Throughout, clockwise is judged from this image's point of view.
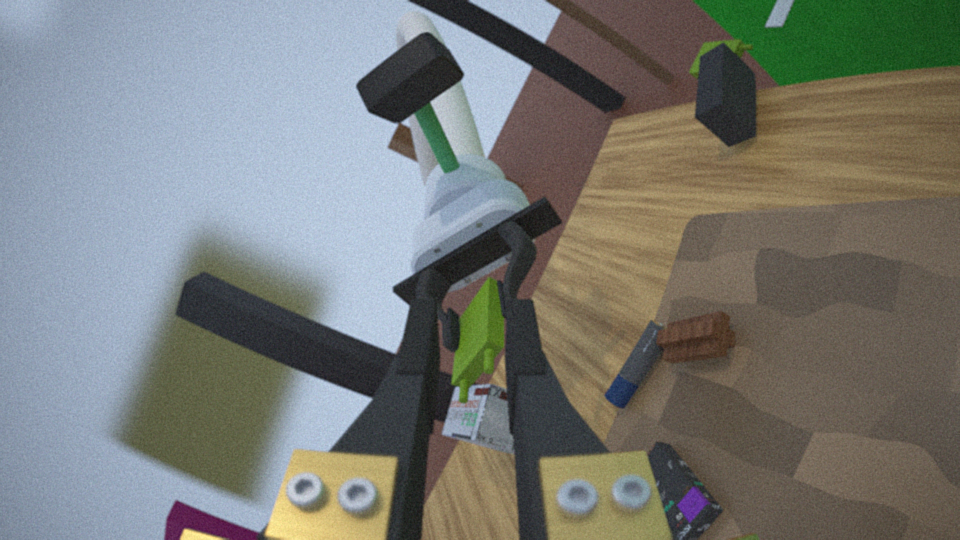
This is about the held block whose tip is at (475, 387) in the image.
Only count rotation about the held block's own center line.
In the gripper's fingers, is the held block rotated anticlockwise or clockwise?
Anticlockwise

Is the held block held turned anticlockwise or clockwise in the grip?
Anticlockwise
